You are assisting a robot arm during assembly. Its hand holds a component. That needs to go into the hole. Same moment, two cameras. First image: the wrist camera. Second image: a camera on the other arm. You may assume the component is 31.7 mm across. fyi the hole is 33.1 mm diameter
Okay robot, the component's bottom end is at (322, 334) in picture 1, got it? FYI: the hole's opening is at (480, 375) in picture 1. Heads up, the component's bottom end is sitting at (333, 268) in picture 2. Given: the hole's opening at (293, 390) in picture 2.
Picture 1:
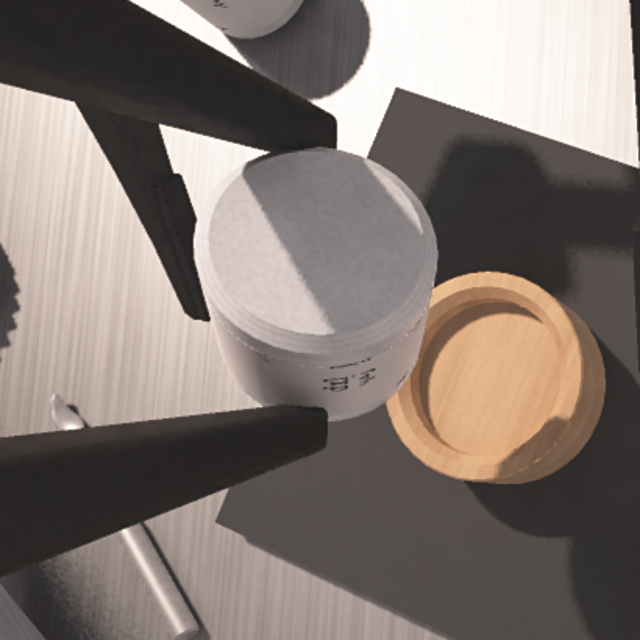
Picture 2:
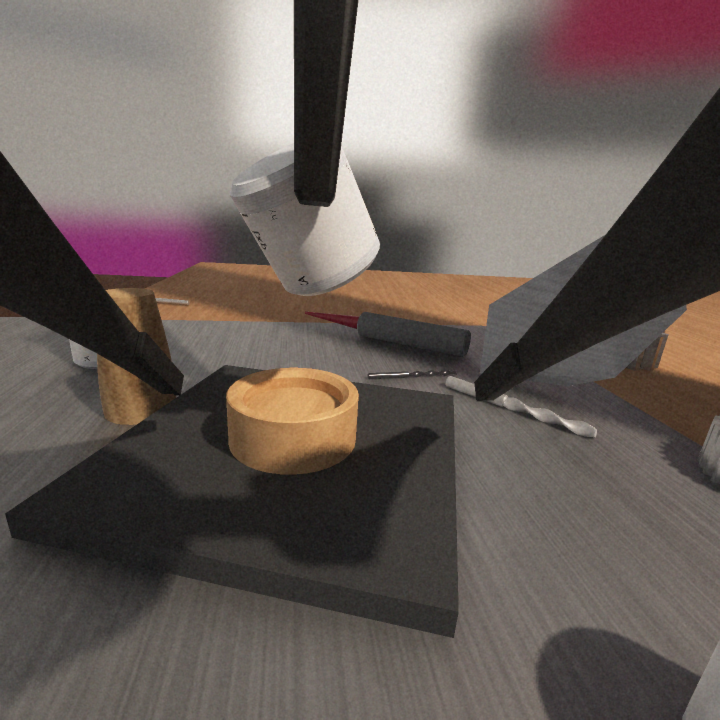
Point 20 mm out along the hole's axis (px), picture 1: (439, 359)
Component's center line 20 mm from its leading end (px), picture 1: (321, 282)
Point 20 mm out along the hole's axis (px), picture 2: (294, 333)
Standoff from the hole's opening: 41.0 mm
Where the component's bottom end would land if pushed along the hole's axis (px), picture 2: (328, 391)
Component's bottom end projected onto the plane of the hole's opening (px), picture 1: (428, 370)
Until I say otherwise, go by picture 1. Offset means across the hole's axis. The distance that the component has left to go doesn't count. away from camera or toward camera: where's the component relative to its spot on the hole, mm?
away from camera, 11.3 mm
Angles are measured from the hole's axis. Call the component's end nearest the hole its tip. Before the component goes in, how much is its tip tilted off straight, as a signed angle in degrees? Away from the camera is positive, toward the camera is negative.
+24°
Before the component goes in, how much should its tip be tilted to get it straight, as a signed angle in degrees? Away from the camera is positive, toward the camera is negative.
-24°
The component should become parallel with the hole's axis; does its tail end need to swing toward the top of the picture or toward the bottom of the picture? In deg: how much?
21° down
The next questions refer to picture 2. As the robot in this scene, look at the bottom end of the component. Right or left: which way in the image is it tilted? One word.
right
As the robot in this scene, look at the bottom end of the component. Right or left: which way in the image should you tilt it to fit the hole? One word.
left
